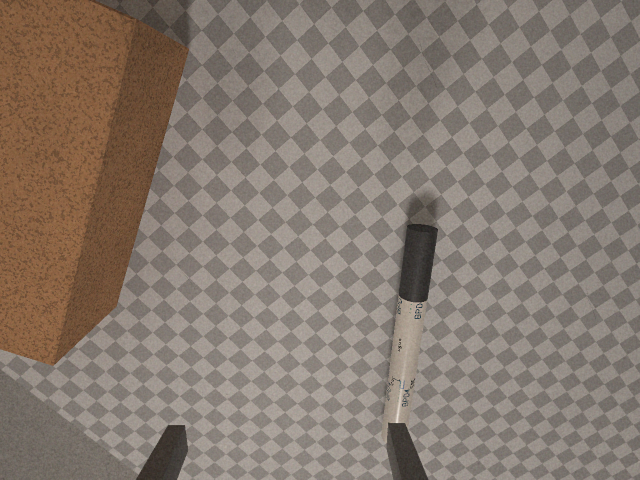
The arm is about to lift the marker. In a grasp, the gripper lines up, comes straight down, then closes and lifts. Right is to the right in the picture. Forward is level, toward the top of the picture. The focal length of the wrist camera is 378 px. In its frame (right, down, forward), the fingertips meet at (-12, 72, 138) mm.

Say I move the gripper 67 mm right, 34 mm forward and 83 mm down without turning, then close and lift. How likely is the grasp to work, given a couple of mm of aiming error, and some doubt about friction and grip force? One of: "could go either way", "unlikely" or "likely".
likely

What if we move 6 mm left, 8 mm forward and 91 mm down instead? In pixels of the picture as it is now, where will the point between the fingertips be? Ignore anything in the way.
(286, 303)

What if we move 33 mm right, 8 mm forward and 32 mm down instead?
(367, 363)
